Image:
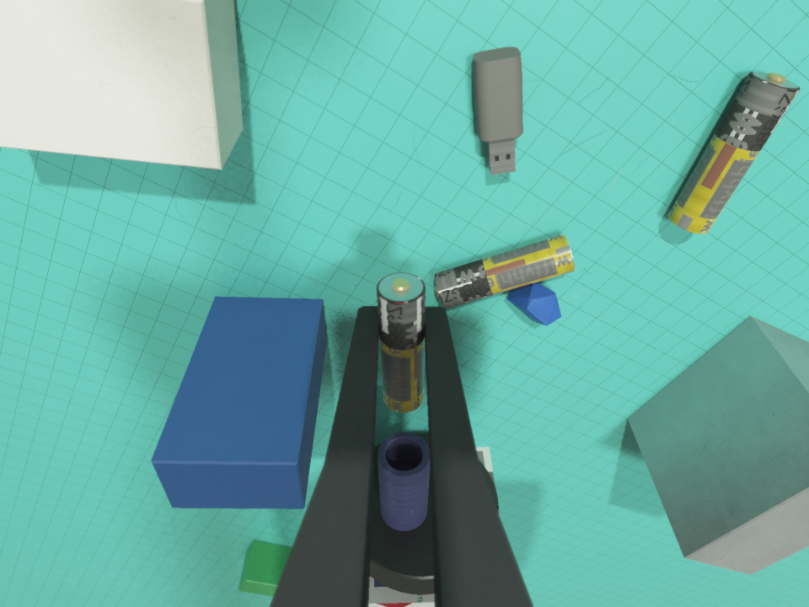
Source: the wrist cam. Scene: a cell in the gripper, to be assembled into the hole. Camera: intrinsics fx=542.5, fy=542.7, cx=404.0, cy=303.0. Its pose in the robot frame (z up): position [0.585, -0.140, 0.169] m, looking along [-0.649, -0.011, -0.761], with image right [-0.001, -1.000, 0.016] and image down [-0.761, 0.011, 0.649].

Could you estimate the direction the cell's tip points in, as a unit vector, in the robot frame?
[-1.00, -0.02, -0.01]
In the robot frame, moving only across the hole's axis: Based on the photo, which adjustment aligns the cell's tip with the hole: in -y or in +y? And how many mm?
0.0 mm
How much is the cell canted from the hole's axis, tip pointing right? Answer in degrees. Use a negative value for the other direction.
0.9
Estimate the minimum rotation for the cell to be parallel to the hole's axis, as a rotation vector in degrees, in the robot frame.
[0, 1, -1]
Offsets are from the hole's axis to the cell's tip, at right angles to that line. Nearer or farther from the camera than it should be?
nearer
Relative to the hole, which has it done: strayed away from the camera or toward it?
toward
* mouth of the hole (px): [403, 453]
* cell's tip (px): [403, 397]
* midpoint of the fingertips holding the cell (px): [401, 311]
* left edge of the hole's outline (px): [385, 453]
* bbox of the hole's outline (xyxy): [385, 437, 422, 469]
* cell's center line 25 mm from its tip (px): [402, 347]
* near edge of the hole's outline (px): [403, 469]
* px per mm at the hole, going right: 2.5
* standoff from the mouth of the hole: 37.7 mm
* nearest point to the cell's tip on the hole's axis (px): [403, 391]
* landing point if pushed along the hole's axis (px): [403, 458]
